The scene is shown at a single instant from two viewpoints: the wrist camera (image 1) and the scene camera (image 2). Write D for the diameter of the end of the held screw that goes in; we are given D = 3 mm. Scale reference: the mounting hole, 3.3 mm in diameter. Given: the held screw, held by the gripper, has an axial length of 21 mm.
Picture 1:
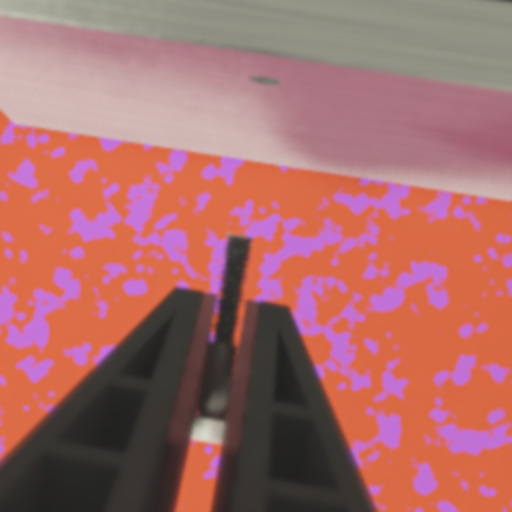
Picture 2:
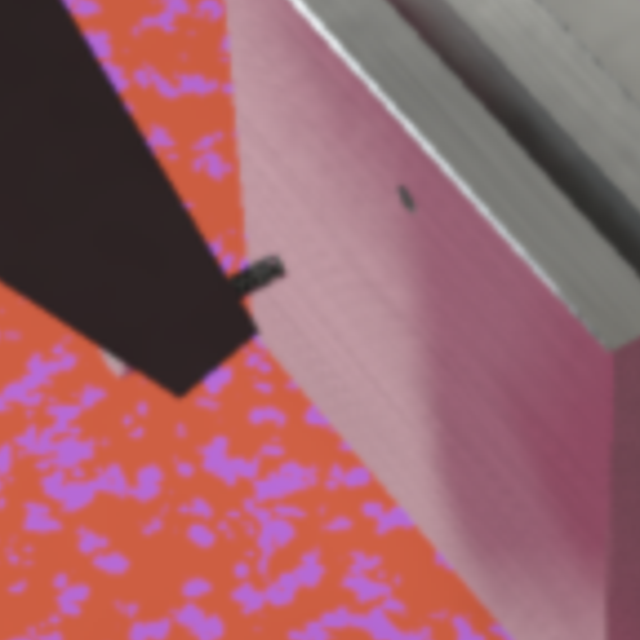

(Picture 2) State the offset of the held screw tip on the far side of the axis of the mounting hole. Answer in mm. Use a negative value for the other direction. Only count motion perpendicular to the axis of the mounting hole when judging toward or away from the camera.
-0.1

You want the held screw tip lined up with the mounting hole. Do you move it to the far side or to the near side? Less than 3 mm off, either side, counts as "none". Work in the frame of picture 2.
none

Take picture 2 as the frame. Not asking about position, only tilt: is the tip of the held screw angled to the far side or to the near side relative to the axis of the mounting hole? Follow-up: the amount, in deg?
0°

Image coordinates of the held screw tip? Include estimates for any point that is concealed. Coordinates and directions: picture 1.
(240, 236)

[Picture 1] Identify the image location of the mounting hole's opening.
(265, 80)

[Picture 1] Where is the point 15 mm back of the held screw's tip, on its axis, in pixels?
(216, 384)

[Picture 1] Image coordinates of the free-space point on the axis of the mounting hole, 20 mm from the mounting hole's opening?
(232, 277)

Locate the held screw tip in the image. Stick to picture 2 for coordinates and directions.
(279, 264)

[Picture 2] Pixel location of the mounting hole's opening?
(407, 199)

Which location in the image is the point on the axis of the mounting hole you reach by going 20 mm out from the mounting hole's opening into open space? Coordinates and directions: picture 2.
(244, 283)

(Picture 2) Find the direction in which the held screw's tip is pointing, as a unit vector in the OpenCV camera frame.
[0.83, -0.48, 0.29]

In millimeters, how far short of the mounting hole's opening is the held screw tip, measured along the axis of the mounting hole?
15.8 mm

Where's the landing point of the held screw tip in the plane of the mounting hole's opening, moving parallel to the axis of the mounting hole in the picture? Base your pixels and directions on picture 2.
(407, 199)

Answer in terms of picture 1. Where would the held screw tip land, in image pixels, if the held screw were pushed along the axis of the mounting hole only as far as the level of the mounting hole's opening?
(265, 80)
